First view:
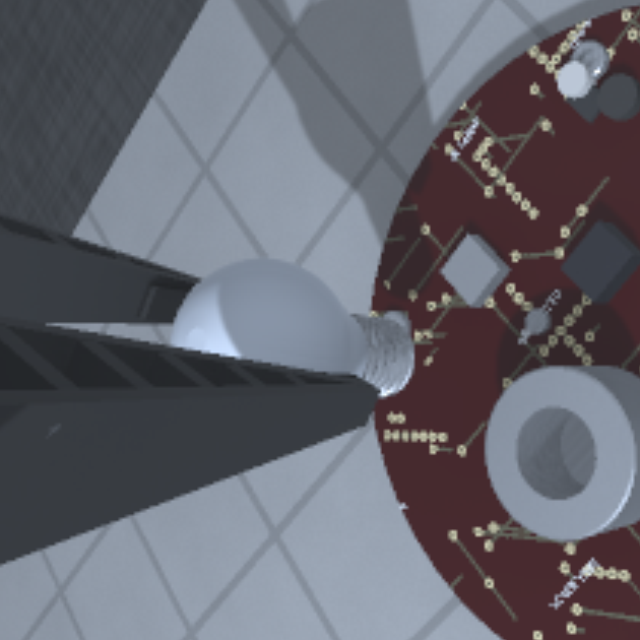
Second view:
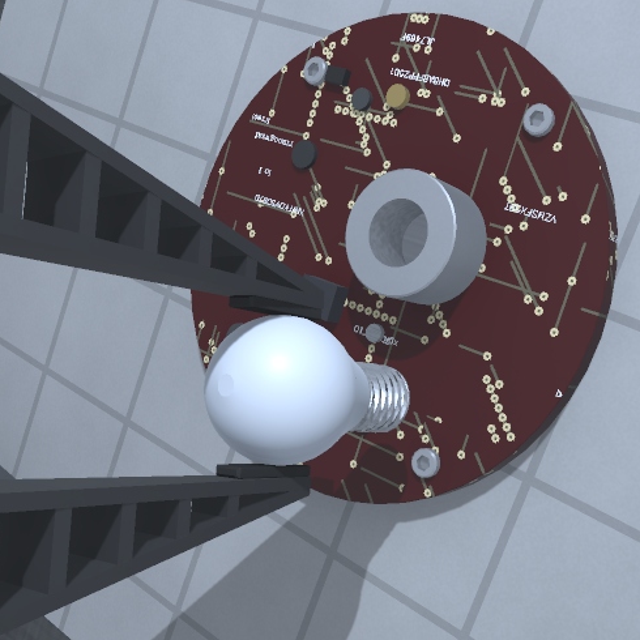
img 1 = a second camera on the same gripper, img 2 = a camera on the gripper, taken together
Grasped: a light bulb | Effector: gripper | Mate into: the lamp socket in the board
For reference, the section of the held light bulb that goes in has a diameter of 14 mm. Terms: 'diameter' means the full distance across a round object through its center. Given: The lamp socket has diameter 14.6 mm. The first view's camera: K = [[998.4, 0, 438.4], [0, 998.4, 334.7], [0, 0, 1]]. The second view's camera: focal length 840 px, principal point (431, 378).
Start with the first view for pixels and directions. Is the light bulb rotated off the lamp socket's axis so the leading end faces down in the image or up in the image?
Down
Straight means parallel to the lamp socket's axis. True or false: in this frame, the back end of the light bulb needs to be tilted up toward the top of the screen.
False
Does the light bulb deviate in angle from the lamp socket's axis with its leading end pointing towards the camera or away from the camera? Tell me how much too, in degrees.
Away, 4°
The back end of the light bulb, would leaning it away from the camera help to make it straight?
Yes
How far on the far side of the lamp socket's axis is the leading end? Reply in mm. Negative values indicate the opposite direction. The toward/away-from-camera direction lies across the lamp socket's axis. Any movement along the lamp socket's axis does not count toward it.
+30.5
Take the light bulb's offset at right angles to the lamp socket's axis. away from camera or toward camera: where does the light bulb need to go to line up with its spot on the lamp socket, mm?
toward camera, 30.5 mm
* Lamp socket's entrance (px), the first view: (555, 453)
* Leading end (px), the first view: (384, 358)
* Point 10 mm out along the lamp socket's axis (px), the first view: (520, 458)
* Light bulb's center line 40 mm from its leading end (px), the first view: (214, 343)
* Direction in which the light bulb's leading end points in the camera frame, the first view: [0.55, 0.07, 0.83]
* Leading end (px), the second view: (383, 399)
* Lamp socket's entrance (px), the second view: (397, 232)
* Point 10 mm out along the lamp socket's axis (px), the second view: (372, 223)
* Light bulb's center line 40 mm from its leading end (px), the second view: (240, 386)
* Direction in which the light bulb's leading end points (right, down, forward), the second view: [0.55, 0.07, 0.83]
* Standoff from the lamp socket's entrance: 4.0 mm
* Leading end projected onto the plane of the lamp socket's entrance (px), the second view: (394, 399)
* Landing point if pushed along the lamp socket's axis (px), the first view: (399, 358)
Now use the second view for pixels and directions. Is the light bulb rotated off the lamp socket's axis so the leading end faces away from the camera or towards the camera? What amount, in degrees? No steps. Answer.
Towards, 5°
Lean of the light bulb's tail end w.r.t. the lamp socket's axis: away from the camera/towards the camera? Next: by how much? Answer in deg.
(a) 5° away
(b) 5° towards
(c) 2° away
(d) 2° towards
a
